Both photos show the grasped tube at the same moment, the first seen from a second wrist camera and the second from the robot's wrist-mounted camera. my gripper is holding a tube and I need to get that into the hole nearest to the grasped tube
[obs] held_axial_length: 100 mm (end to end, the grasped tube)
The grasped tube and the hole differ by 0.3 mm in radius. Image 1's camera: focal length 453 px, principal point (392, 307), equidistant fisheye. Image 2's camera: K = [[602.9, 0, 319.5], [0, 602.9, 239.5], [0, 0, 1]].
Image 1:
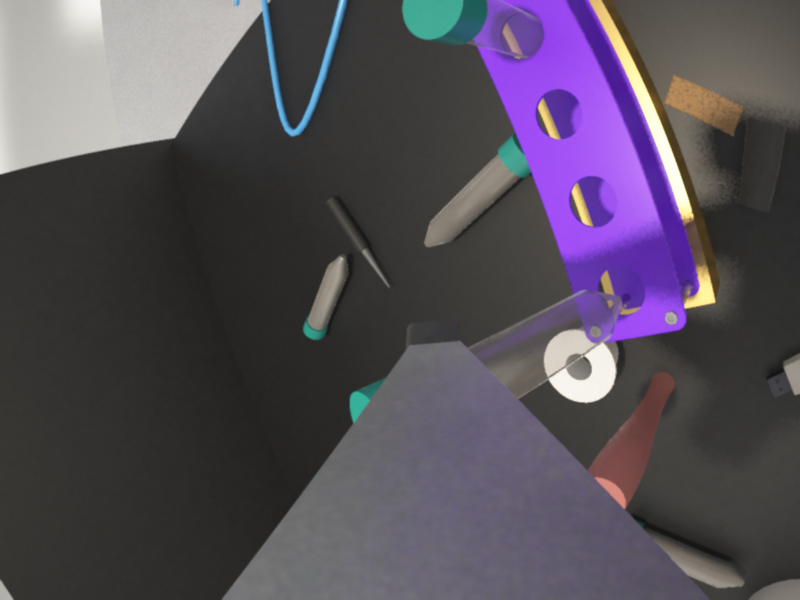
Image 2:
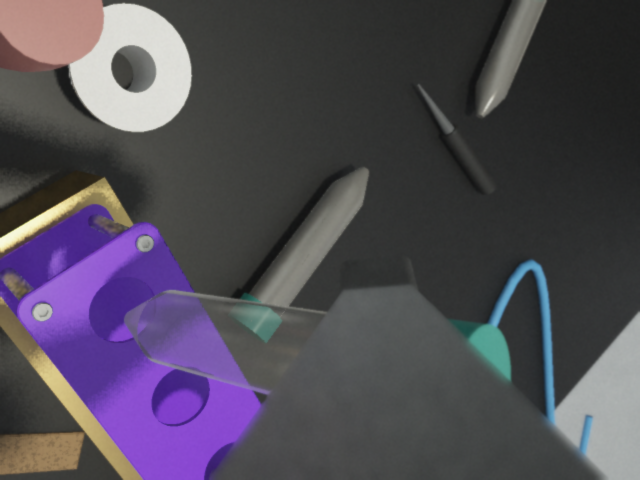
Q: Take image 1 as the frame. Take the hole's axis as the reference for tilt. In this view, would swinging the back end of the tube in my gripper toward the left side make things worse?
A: Yes

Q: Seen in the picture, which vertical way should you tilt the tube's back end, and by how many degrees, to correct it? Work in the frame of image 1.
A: Up, 6°

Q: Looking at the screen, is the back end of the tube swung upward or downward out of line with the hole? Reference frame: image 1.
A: downward

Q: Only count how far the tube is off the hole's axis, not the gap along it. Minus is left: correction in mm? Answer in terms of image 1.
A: -1.3 mm

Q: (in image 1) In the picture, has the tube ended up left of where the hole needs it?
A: No

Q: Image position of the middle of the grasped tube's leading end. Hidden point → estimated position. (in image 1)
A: (616, 301)

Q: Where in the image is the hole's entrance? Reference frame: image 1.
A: (621, 291)

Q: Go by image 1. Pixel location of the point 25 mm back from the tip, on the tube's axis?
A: (576, 325)

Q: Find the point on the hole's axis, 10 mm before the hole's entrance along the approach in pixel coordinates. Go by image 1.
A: (613, 299)

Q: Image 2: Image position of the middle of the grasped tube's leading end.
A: (131, 318)

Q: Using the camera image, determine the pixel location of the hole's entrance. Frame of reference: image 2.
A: (123, 310)

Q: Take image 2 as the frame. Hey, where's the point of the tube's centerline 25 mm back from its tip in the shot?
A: (190, 331)

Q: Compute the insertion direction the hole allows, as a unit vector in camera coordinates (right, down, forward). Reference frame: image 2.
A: [-0.60, -0.16, 0.78]

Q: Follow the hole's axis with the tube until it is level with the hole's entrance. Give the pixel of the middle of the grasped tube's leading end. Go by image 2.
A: (119, 309)

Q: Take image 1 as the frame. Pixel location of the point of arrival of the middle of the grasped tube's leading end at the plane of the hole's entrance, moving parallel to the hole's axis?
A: (624, 293)
